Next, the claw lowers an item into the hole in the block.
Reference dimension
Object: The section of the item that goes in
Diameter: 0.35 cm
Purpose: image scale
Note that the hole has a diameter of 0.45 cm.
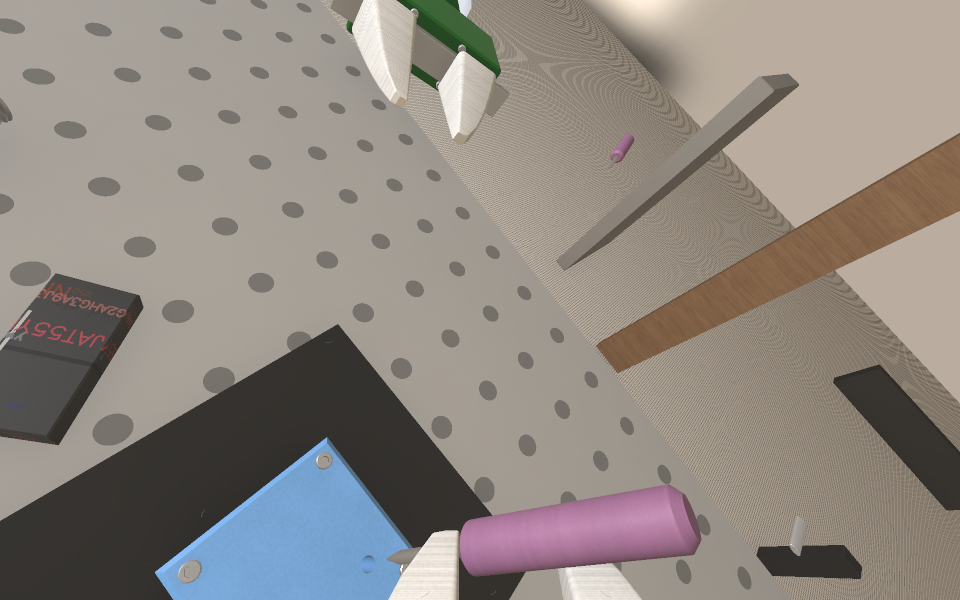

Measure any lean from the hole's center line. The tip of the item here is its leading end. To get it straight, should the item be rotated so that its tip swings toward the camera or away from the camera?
Away from the camera

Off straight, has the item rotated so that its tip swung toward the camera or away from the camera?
Toward the camera

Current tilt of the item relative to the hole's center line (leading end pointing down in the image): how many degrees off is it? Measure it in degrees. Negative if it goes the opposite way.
6

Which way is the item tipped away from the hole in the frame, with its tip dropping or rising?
dropping

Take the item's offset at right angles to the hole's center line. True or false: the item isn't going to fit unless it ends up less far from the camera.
True

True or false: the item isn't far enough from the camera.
False

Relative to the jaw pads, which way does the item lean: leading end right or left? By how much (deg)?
53° left
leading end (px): (387, 559)
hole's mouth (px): (368, 564)
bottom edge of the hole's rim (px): (366, 573)
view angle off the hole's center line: 15°
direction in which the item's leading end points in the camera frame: [-0.80, 0.39, 0.45]

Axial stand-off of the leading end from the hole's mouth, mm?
Unclear from nearly end-on: probably 0 to 12 mm. A side view would help.
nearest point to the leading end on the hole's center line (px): (375, 564)
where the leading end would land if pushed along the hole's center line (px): (379, 559)
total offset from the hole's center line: 3.5 mm
